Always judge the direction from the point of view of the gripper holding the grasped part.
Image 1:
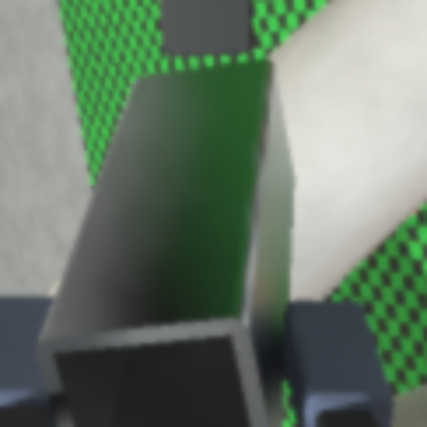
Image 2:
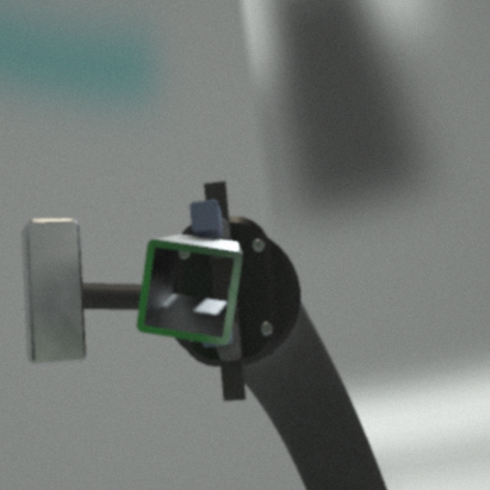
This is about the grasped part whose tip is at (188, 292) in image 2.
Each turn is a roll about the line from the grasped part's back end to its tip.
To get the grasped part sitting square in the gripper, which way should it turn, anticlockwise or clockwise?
Clockwise

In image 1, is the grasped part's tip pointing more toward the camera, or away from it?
Away
